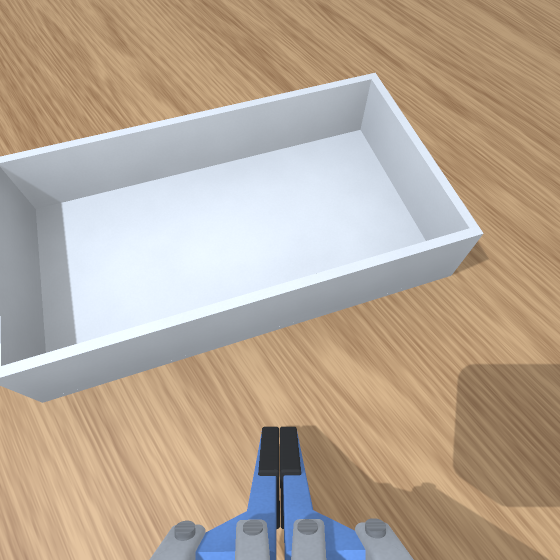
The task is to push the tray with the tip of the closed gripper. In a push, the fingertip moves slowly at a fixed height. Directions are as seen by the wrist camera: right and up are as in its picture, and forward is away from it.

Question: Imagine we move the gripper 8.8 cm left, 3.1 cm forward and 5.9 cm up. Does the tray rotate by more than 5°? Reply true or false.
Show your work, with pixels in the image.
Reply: The push goes from (279, 450) to (75, 284).
In the image, it goes mostly left.
The center of mass is at (228, 227).
The push's line passes below the center of mass.
Pushing left, below the center of mass, turns it clockwise.
Answer: true

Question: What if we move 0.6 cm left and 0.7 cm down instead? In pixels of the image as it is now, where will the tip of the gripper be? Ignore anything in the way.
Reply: (262, 469)

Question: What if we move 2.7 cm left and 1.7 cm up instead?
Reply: (203, 402)

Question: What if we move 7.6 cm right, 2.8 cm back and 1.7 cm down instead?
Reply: (541, 548)

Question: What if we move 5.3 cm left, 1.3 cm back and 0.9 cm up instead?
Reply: (116, 437)
